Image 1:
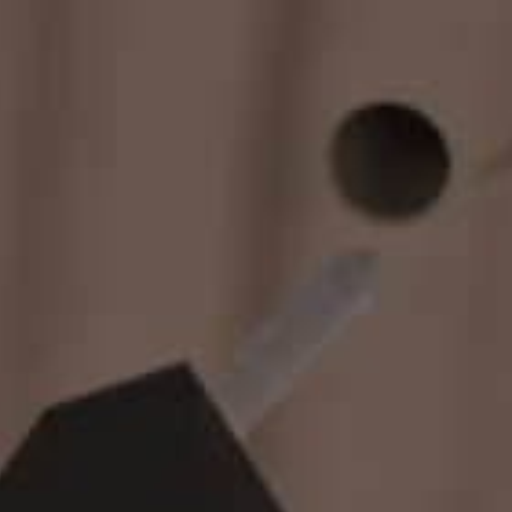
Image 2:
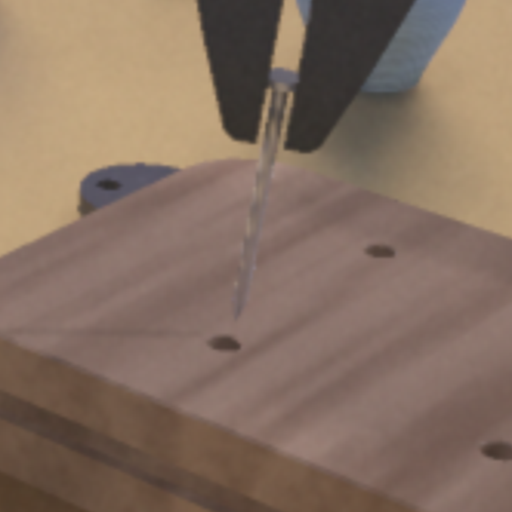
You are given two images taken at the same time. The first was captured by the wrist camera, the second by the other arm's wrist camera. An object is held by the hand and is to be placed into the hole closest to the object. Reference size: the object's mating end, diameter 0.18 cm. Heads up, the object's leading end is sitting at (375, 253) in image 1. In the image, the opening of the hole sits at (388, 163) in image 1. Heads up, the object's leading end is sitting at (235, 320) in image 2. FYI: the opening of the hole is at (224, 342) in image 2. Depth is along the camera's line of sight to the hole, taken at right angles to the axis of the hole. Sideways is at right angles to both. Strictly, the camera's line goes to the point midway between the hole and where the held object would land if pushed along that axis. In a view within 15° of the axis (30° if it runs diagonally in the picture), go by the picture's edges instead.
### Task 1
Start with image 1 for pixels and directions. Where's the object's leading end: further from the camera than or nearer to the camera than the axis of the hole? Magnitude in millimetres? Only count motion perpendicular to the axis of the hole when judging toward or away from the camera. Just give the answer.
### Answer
2.1 mm further

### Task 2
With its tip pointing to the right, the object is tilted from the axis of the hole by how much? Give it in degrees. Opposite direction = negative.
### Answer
+6

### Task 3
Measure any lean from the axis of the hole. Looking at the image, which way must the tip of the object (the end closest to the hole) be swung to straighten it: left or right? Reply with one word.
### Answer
left
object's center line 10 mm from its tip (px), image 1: (276, 355)
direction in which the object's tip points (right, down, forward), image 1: [0.19, -0.17, 0.97]
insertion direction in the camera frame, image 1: [0.09, -0.23, 0.97]
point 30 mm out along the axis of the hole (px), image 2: (250, 107)
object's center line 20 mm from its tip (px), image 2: (264, 174)
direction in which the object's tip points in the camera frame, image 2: [-0.13, 0.84, 0.53]
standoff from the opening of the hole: 2.1 mm
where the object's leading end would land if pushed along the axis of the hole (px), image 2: (233, 335)
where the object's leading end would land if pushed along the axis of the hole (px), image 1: (388, 231)
